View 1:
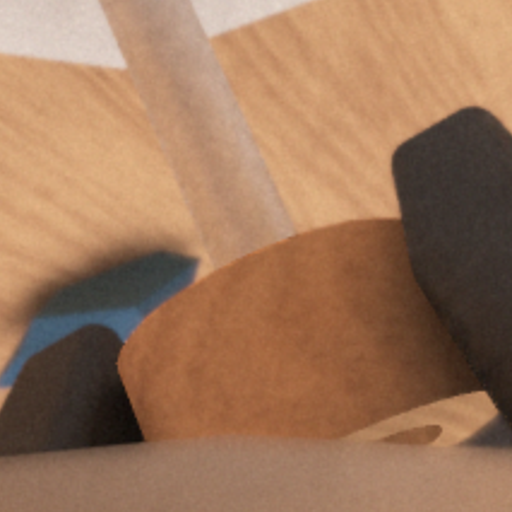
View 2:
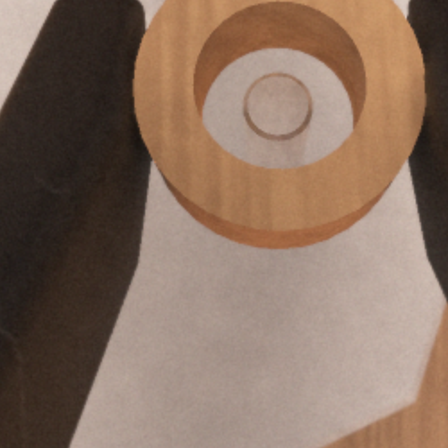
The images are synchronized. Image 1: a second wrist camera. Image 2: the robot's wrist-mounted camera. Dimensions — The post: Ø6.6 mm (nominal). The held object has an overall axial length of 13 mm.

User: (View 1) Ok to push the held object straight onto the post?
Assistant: Yes. It's lined up and straight, so guide it straight on.
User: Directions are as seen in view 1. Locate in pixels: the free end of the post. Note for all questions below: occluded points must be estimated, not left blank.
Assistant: (271, 287)
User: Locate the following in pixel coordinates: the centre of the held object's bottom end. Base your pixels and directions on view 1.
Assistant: (273, 301)
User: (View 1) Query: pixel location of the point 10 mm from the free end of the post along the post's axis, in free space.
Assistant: (328, 415)
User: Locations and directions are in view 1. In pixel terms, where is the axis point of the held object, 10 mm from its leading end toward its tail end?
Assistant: (331, 433)
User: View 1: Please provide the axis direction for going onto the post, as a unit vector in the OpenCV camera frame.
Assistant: [-0.40, -0.84, 0.38]
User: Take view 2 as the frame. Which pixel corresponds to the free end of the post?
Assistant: (277, 105)
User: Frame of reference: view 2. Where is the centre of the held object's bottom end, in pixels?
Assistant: (277, 120)
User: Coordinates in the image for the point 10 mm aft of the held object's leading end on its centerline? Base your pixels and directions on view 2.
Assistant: (279, 92)
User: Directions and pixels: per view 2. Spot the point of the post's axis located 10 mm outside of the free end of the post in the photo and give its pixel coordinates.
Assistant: (279, 76)
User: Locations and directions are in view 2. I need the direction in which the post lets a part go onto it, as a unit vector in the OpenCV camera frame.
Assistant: [0.00, 0.31, 0.95]
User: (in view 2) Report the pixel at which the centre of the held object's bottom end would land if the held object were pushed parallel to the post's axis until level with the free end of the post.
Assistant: (277, 124)
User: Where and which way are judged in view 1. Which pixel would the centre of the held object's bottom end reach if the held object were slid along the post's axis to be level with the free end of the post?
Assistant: (264, 282)
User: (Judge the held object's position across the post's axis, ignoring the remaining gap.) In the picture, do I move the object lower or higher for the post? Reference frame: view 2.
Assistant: Move it higher in the picture.
